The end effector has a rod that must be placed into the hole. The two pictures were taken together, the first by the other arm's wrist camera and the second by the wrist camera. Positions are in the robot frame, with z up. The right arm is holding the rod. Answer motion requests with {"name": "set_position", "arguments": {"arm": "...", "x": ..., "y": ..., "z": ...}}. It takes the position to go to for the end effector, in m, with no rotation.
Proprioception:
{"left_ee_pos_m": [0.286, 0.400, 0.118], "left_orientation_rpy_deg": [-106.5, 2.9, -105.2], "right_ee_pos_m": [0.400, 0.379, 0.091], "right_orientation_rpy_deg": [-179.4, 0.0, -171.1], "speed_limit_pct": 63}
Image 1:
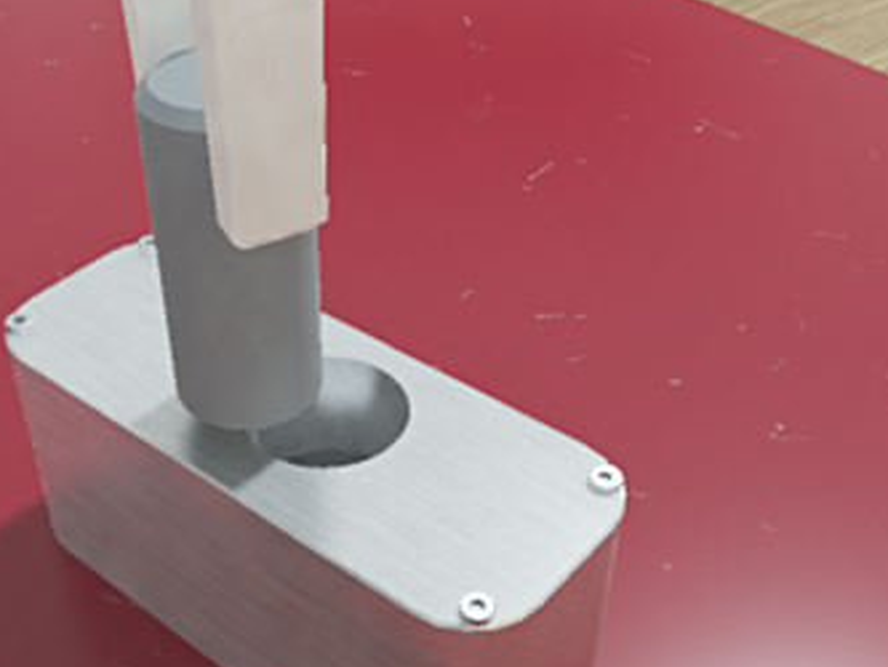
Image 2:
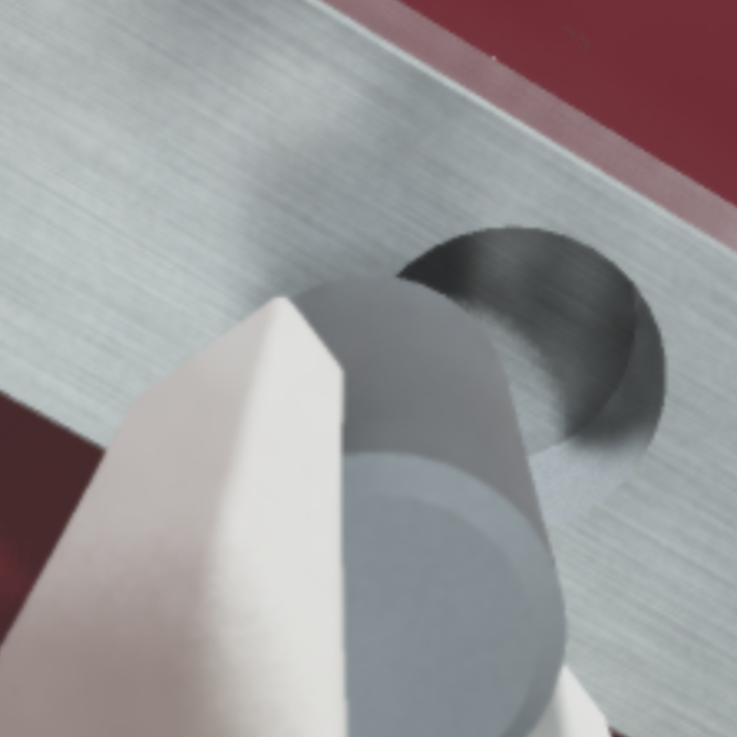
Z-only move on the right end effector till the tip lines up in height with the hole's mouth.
{"name": "set_position", "arguments": {"arm": "right", "x": 0.400, "y": 0.379, "z": 0.087}}
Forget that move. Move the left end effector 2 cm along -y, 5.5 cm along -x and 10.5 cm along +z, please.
{"name": "set_position", "arguments": {"arm": "left", "x": 0.231, "y": 0.380, "z": 0.223}}
